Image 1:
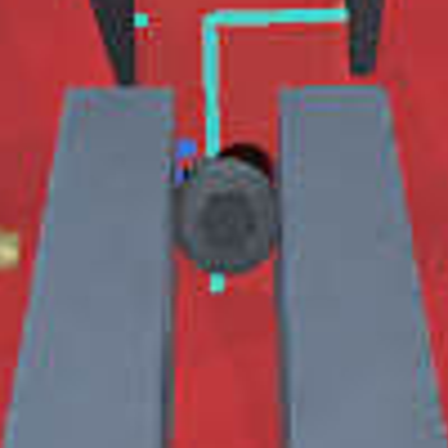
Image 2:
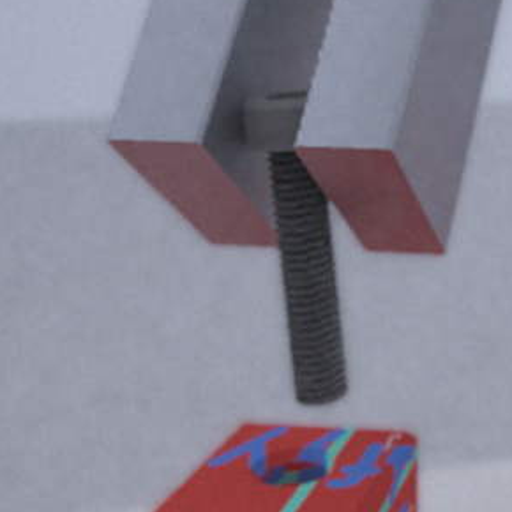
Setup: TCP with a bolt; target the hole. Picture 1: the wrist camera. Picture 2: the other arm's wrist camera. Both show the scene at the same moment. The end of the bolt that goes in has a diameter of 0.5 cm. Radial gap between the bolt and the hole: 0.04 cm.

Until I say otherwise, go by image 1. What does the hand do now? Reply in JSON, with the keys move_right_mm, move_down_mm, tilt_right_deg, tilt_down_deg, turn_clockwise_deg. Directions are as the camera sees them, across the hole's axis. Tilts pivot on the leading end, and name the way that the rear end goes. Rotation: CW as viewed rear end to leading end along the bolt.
{"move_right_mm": 2.9, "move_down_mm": 0.4, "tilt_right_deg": -4, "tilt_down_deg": 4, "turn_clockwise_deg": 0}
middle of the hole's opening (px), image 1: [242, 177]
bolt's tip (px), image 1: [208, 185]
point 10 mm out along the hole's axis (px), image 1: [242, 195]
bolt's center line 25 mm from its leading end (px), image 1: [225, 215]
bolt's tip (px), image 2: [322, 395]
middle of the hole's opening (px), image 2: [294, 466]
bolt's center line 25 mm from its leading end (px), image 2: [293, 127]
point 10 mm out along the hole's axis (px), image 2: [293, 363]
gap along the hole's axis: 7.3 mm
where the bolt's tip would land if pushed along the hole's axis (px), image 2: [322, 470]
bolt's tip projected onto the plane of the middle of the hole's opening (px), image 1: [209, 172]
